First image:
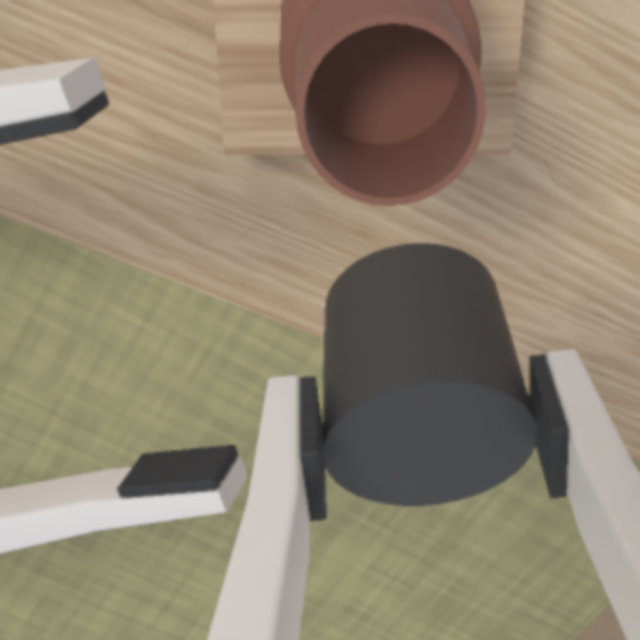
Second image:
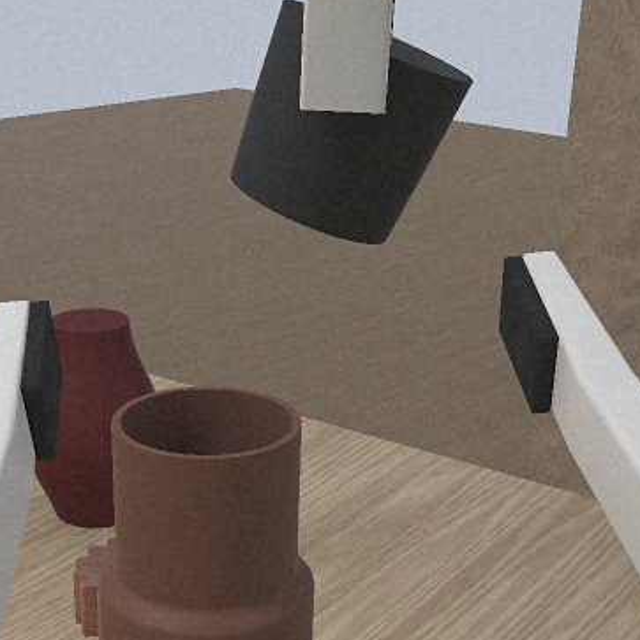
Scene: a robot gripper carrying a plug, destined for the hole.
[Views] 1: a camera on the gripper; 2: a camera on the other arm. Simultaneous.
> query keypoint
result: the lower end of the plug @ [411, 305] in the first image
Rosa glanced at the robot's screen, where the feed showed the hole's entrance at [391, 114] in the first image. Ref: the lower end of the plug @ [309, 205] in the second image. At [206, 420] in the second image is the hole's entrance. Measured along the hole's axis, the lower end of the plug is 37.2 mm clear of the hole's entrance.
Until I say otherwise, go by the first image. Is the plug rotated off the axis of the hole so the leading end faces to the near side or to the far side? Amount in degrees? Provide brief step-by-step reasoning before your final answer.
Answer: Leading end at [411, 305]
20 mm back along its center line: [425, 411]
If it were straight, that would be at [422, 373]
The difference has a component of 43.0 px to the far side
At about 6.05 px/mm, that's 43.0 / 6.05 = 7.1 mm
Its rear end leans asin(7.1 / 20) = 21° that way, so its leading end points to the near side
Answer: near side, 21°
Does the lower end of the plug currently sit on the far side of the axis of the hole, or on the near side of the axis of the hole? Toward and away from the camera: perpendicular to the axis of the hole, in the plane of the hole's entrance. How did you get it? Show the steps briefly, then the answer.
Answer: The first image: leading end at [411, 305], hole at [391, 114]
The second image: leading end at [309, 205], hole at [206, 420]
Let g be the gap along the axis, d the offset away from the first image's camera, and s the offset to the right in the first image
s ≈ -2.0 mm
In the first image it looks 27.3 mm out along the axis: 0.33 g + 0.95 d + 0.01 s = 27.3
In the second image it looks 33.3 mm out along the axis: 0.92 g - 0.02 d + 0.38 s = 33.3
Solving: g = 37.4 mm, d = 15.8 mm
Answer: far side
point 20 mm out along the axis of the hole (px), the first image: [399, 158]
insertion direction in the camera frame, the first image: [-0.06, -0.62, 0.78]
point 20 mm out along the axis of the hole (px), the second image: [206, 306]
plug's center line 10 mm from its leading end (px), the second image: [334, 145]
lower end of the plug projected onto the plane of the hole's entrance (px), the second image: [302, 426]
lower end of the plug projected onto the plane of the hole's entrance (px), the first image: [395, 206]
